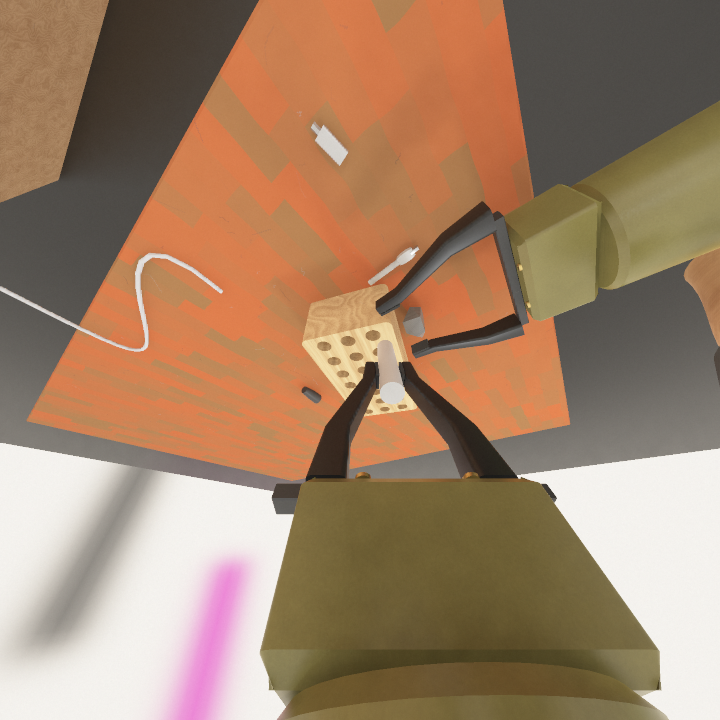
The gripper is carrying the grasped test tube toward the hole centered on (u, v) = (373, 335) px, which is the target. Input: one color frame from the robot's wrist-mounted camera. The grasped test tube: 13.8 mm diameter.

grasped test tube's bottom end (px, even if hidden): (385, 347)
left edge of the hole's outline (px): (365, 336)
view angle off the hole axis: 46°
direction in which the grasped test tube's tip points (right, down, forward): [0.04, -0.35, 0.94]
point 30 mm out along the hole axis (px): (373, 360)
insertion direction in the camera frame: [0.00, -0.78, 0.63]
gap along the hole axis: 18 mm
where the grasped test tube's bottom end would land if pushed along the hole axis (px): (383, 332)
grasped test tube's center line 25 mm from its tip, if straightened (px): (386, 370)
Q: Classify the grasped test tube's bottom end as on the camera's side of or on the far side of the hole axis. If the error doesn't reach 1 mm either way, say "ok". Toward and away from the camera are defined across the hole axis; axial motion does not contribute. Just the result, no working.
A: camera's side
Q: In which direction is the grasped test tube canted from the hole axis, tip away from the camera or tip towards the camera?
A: away
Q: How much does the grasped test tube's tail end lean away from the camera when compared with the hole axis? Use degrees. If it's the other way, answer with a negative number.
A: -31
